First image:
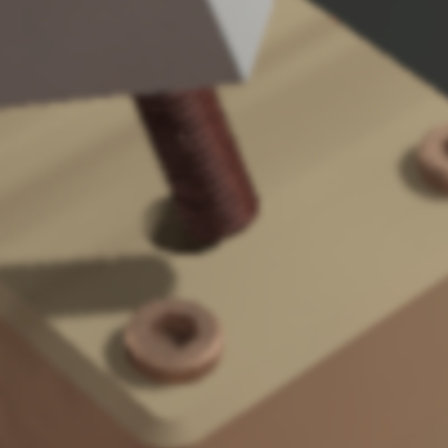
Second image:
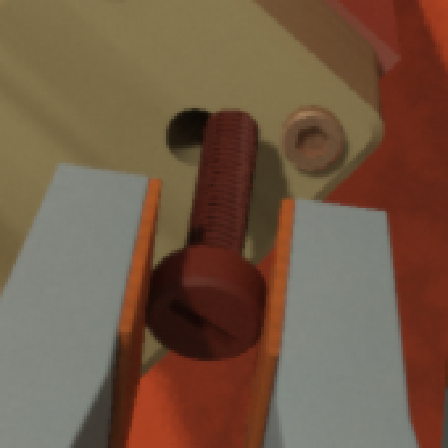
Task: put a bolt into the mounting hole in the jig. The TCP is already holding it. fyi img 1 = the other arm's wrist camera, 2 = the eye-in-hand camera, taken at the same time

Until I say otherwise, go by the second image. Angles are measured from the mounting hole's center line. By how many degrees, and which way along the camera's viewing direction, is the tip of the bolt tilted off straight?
21° toward the camera

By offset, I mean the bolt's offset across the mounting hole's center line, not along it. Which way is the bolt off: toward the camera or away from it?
Toward the camera, 3 mm.

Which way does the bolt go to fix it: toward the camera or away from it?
Away from the camera, 3 mm.

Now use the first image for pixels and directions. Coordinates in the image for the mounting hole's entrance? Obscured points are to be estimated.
x=184, y=224

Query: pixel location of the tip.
x=223, y=216

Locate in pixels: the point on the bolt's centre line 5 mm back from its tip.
x=198, y=154

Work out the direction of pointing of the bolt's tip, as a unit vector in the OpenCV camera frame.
[0.30, 0.75, 0.59]

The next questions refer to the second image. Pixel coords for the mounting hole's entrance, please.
x=195, y=137

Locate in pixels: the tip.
x=232, y=128

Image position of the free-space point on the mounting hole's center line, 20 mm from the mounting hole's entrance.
x=176, y=219

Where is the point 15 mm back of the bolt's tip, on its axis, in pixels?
x=215, y=244

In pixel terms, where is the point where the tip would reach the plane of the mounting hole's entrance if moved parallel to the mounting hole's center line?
x=235, y=112

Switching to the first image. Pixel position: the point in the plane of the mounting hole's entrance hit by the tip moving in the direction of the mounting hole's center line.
x=219, y=269

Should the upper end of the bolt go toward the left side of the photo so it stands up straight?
No
